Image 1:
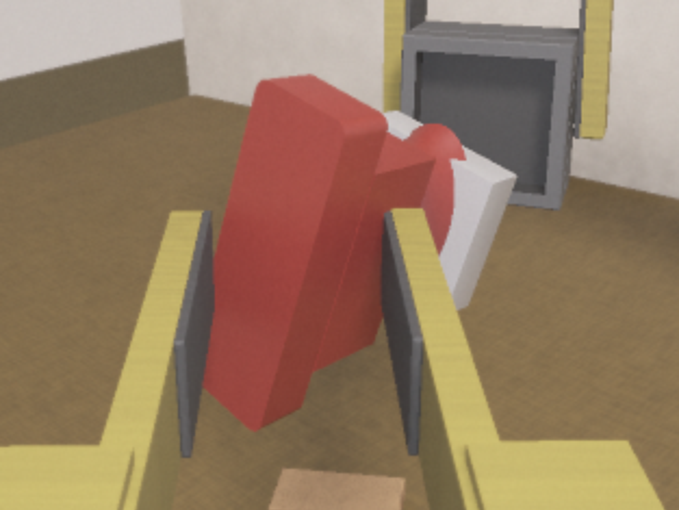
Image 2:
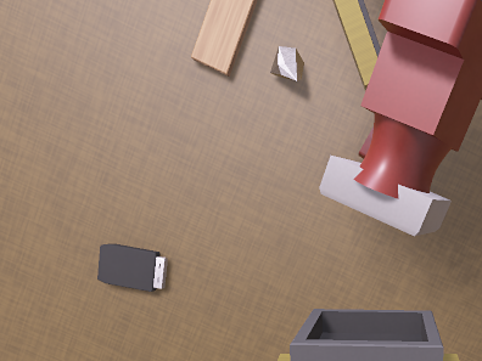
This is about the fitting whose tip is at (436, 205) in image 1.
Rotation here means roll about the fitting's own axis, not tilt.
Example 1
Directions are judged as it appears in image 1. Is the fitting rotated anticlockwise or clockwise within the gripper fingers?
Clockwise
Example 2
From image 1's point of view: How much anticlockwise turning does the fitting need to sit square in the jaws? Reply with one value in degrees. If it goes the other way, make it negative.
20
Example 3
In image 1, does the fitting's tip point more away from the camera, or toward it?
Away
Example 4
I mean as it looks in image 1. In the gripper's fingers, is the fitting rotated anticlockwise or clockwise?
Clockwise
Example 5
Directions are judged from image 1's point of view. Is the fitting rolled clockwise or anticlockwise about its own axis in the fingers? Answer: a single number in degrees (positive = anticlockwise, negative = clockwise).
-20
